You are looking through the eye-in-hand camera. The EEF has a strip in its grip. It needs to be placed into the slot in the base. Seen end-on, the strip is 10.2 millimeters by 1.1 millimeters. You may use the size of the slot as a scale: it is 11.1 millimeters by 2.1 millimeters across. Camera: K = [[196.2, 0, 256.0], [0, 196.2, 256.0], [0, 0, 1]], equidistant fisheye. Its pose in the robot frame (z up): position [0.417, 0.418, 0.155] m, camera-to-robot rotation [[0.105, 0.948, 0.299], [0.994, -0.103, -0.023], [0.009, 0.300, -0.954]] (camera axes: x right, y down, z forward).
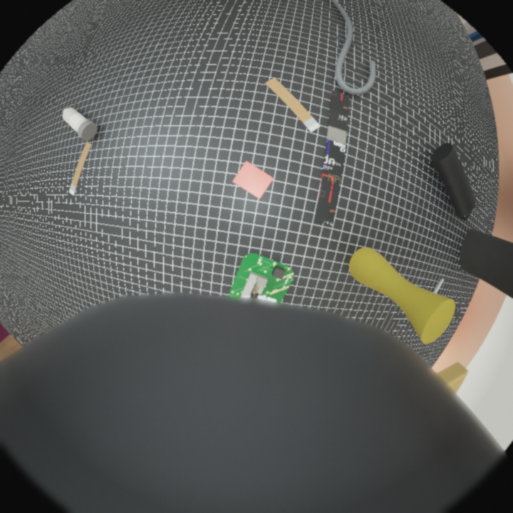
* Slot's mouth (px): [253, 289]
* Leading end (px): [257, 283]
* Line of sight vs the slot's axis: 27.0°
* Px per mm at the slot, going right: 1.2
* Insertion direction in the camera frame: [-0.01, -0.30, 0.95]
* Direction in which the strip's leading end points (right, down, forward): [0.04, -0.17, 0.98]
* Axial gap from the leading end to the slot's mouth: 2.0 mm
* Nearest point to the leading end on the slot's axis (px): [253, 290]
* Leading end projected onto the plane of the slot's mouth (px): [257, 282]
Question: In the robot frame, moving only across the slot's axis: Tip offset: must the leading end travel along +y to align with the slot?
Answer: No
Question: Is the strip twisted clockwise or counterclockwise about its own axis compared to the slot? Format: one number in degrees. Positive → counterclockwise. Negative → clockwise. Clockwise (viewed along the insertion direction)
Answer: 25.6
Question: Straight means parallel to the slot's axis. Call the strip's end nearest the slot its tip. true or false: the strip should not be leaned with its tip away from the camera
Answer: true
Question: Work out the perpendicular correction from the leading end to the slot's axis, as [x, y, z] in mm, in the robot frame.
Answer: [6.0, -3.6, 0.0]
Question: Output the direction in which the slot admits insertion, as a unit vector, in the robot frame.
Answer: [0.00, 0.00, -1.00]
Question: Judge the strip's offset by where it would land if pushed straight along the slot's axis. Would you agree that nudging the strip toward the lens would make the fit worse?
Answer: Yes
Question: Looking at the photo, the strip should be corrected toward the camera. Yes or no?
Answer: No
